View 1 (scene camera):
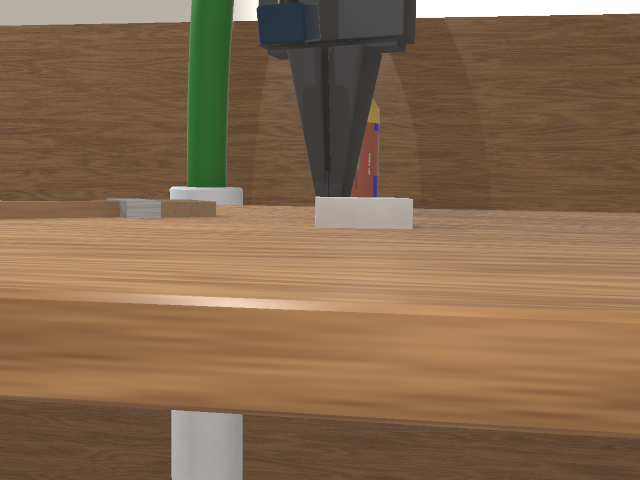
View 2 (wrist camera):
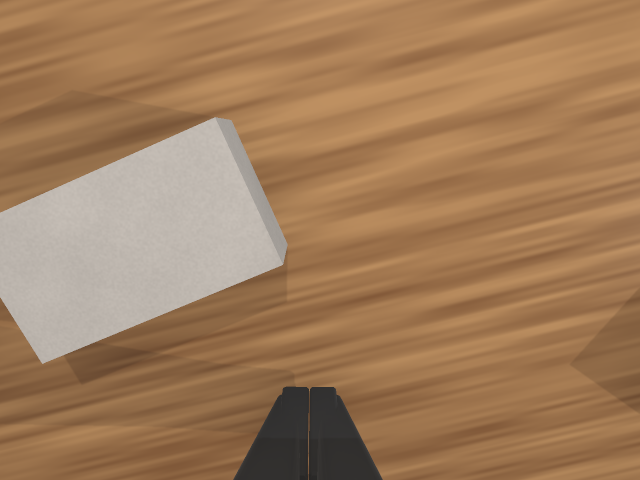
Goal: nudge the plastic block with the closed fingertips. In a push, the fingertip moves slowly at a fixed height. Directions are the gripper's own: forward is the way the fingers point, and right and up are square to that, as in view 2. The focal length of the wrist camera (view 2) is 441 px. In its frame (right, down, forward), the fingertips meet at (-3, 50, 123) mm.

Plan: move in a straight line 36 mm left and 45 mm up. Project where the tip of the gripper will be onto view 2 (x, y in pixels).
(170, 263)

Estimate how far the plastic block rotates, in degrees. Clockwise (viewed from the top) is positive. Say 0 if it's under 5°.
0

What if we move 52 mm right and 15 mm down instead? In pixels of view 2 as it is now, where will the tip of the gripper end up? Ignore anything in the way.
(487, 464)
